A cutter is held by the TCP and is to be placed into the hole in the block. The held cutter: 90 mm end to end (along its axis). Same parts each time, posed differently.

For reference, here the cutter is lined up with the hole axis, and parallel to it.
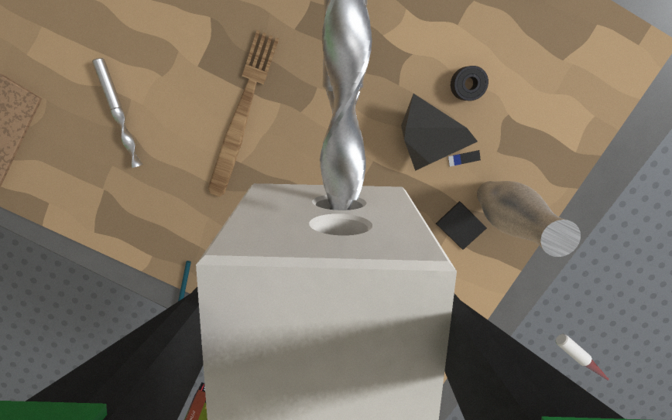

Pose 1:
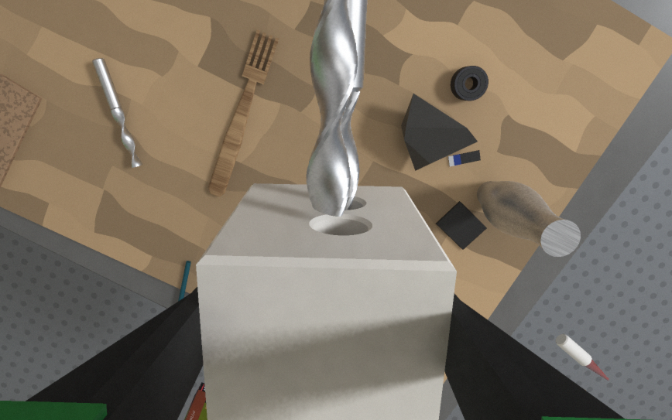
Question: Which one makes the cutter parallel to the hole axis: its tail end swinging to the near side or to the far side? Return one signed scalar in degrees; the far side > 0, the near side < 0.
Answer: 0

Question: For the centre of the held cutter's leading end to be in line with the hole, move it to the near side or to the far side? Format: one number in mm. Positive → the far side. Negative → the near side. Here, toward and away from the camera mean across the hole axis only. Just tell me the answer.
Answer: -1.7

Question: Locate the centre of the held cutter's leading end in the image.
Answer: [326, 210]

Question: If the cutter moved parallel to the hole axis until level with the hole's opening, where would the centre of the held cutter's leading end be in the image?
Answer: [326, 220]

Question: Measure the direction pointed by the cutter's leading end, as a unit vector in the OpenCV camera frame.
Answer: [-0.04, 0.96, 0.29]

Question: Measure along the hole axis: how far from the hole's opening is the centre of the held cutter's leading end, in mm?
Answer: 2.5 mm

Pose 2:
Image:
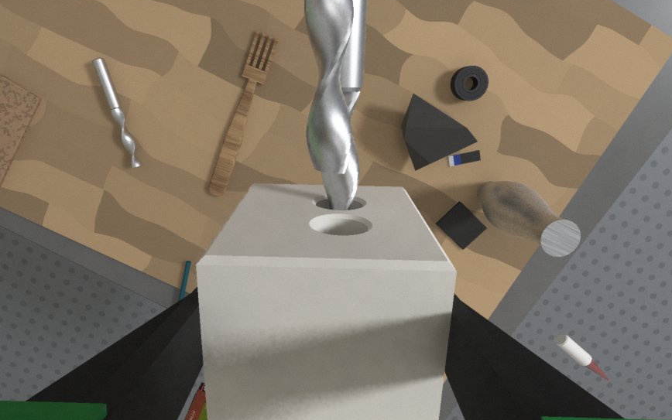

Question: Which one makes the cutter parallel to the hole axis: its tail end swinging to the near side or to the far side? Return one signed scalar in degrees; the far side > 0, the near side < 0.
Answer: -3

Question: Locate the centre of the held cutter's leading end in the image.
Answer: [329, 170]

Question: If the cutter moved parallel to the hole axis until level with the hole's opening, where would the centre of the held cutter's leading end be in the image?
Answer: [328, 223]

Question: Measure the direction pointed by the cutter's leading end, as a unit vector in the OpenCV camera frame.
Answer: [0.01, 0.97, 0.24]

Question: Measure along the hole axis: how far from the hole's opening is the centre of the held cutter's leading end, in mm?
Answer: 11.8 mm

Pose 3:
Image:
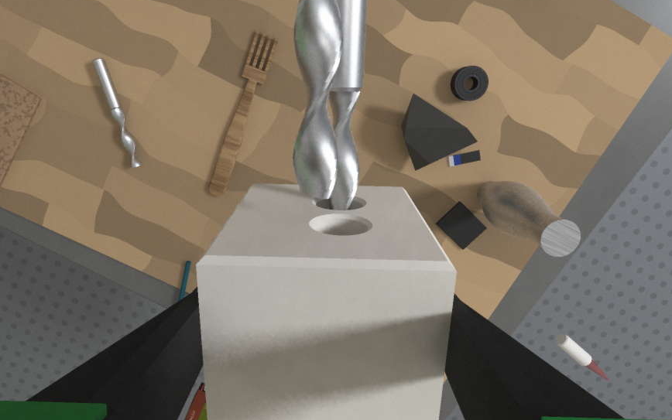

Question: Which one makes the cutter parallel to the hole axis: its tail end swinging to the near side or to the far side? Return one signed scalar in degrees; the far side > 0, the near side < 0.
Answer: 0

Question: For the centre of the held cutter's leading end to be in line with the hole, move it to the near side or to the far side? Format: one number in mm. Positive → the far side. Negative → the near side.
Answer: -0.7

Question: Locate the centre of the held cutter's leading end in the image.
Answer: [314, 193]

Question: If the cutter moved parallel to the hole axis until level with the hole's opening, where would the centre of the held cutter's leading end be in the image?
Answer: [314, 222]

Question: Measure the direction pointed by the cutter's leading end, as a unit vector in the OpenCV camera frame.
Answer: [-0.03, 0.95, 0.30]

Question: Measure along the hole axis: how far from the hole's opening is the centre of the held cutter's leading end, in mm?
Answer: 6.6 mm

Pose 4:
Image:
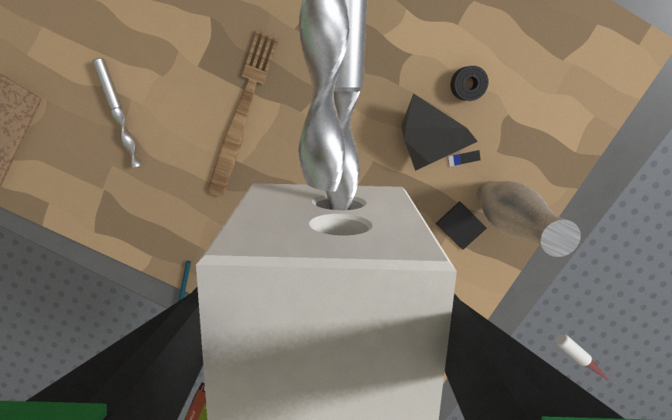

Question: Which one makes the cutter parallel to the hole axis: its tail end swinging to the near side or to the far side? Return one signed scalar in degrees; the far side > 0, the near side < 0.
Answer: 0

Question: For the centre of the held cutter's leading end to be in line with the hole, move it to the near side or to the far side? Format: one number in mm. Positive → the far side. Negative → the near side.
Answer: 0.4

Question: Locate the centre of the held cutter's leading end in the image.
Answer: [321, 186]

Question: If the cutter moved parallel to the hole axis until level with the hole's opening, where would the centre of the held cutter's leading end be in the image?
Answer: [320, 224]

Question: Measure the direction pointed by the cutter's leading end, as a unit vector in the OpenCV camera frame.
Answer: [-0.02, 0.96, 0.29]

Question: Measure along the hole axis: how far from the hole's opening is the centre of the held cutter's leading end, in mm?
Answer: 8.4 mm

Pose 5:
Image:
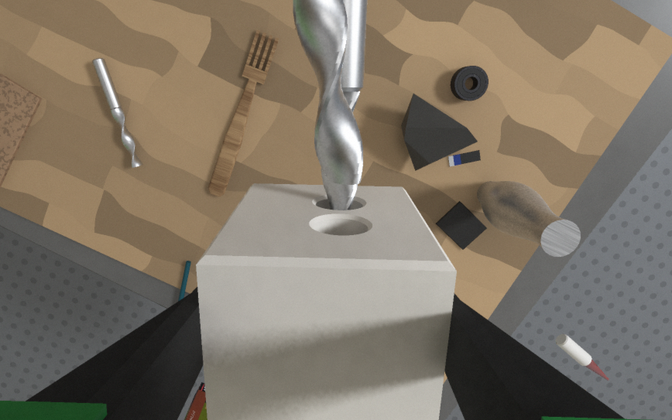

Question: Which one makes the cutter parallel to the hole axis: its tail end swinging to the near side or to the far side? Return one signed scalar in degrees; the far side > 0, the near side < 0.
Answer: 4

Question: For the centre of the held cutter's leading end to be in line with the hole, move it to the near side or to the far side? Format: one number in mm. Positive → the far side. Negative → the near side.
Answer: 1.8

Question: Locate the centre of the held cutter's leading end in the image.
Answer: [343, 180]

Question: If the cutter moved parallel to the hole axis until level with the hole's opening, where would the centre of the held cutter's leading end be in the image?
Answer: [341, 226]

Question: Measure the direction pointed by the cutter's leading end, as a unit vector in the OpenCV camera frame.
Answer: [0.15, 0.93, 0.34]

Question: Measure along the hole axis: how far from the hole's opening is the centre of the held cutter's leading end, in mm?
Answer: 10.2 mm

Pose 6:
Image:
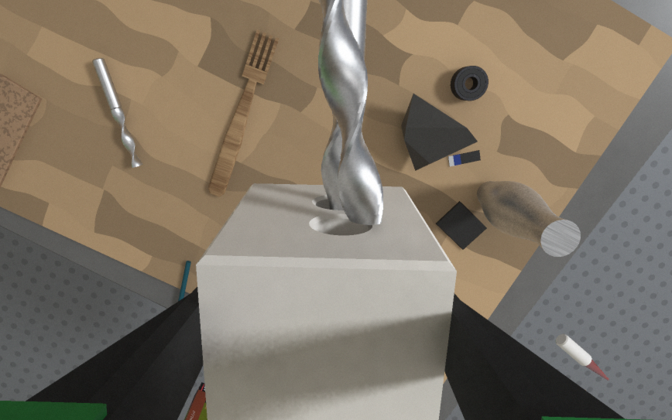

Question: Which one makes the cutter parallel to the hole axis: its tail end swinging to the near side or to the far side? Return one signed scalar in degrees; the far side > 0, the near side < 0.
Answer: -1

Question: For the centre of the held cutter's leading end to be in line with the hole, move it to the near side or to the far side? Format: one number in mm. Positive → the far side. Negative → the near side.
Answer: -0.5

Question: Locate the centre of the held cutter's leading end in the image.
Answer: [364, 220]

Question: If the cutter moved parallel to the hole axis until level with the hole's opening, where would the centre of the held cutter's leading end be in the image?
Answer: [364, 224]

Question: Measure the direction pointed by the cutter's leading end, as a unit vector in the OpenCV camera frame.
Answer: [0.16, 0.95, 0.25]

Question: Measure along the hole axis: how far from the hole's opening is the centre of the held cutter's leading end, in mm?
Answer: 0.9 mm
